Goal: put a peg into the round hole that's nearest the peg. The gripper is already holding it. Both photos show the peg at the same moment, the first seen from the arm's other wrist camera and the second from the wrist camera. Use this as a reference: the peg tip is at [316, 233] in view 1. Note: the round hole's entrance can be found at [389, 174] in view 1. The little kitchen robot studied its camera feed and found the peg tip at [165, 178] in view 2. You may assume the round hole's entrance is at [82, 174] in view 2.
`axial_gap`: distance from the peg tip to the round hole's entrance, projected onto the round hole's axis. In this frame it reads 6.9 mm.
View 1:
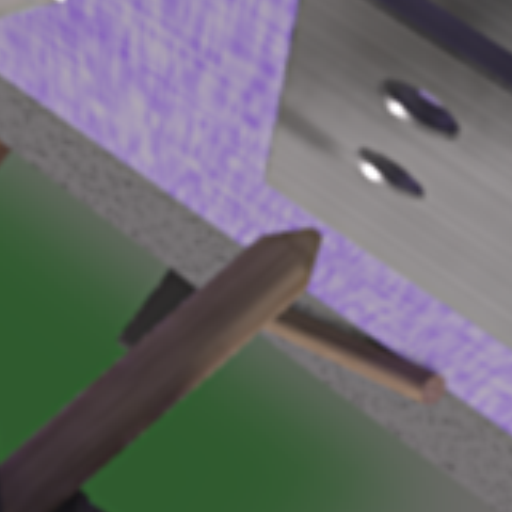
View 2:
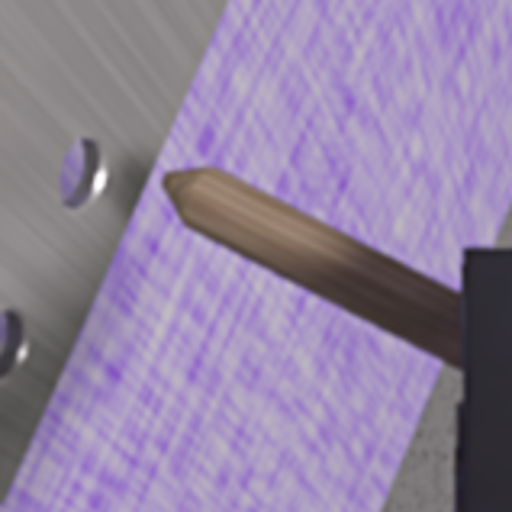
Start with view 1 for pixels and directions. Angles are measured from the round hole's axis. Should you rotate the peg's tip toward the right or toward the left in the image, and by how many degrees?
Toward the left, 11°

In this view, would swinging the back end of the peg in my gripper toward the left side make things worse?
Yes

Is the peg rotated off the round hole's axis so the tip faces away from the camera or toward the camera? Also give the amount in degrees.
7° away

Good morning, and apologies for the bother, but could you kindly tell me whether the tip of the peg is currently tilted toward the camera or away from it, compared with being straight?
Away

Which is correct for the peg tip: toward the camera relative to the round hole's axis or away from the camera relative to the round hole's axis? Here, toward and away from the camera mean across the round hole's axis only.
Away

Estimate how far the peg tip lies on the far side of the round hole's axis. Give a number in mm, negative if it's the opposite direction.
+3

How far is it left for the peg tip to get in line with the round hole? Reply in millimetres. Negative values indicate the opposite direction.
-2

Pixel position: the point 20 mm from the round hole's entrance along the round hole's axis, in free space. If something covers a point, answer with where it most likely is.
[244, 361]

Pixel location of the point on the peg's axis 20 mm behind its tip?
[147, 382]

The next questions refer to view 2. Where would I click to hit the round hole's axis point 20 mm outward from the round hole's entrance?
[271, 231]

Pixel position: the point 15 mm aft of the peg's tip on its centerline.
[303, 250]

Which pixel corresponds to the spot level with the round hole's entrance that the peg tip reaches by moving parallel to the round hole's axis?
[102, 159]

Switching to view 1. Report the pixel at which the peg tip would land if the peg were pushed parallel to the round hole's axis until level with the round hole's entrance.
[366, 169]

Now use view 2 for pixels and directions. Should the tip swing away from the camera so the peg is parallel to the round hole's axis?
Yes

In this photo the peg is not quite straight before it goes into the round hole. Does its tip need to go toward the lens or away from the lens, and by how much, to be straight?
Away from the lens, 8°
